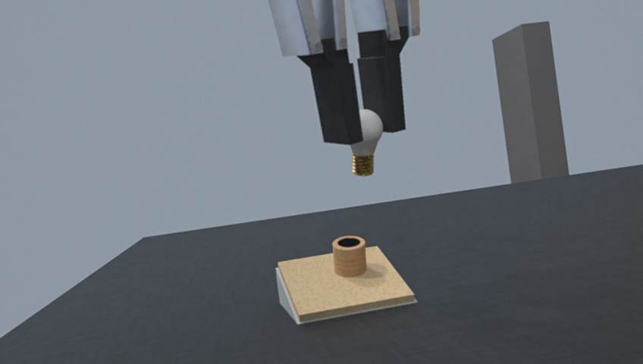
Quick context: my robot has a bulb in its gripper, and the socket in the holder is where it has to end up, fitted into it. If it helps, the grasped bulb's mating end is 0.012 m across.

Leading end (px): (363, 172)
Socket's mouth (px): (348, 242)
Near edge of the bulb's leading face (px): (363, 176)
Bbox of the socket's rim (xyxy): [337, 237, 360, 247]
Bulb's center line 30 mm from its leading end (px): (363, 120)
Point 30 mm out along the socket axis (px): (346, 193)
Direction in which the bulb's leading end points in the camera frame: [0.01, 0.93, 0.37]
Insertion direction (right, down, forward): [0.06, 0.94, 0.33]
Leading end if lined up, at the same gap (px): (345, 173)
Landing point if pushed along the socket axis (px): (366, 241)
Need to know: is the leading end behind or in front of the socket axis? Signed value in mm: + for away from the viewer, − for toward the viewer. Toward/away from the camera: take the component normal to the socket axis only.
0.5
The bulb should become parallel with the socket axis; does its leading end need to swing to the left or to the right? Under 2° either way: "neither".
Right
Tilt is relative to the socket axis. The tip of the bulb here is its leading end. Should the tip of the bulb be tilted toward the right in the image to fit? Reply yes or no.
yes
